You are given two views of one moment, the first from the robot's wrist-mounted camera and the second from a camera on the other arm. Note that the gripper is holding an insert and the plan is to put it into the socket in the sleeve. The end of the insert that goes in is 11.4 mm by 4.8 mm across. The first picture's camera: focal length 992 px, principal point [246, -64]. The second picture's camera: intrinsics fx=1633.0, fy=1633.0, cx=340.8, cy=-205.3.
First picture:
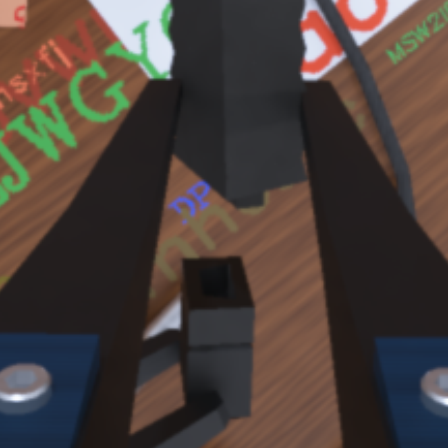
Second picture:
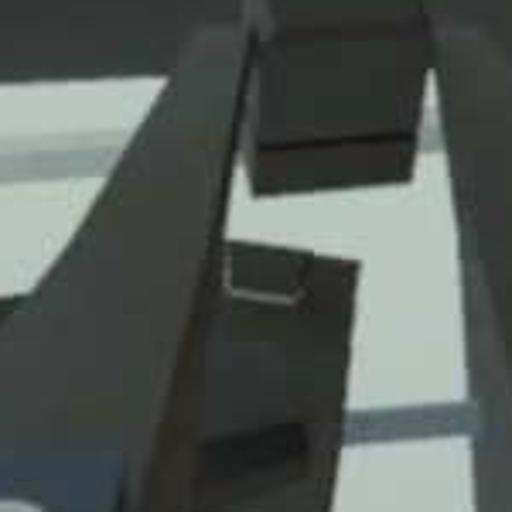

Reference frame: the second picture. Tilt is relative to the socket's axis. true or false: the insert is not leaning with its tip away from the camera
false
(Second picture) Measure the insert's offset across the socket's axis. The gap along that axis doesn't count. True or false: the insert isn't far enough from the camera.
False
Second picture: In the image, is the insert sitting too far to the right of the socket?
No
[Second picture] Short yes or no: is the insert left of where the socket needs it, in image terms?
Yes
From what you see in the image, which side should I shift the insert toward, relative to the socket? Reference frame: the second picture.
The right
